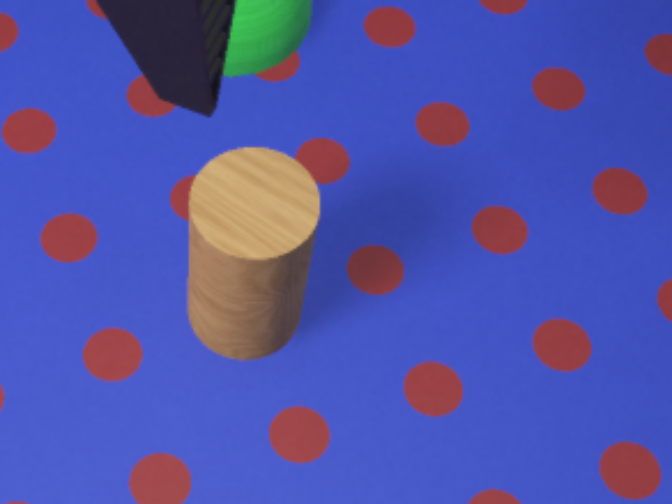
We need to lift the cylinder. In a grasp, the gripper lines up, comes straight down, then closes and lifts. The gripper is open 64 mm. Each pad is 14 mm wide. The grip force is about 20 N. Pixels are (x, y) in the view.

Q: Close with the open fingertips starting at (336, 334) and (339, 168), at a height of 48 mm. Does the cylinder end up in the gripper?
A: No
